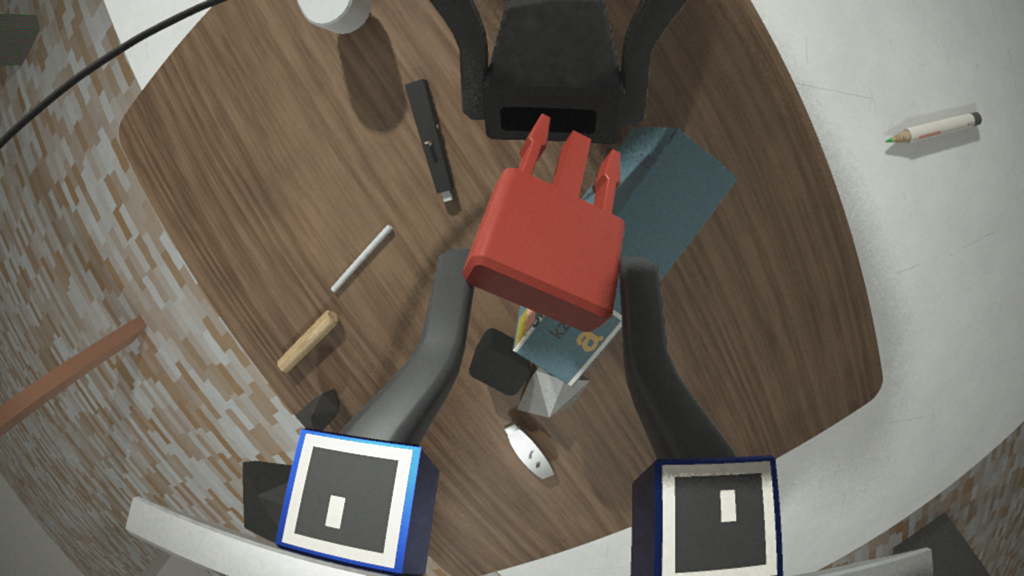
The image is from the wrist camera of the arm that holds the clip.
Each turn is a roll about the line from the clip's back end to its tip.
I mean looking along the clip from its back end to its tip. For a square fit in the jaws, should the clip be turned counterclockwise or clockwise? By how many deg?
23° counterclockwise

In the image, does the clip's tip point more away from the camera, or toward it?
Away
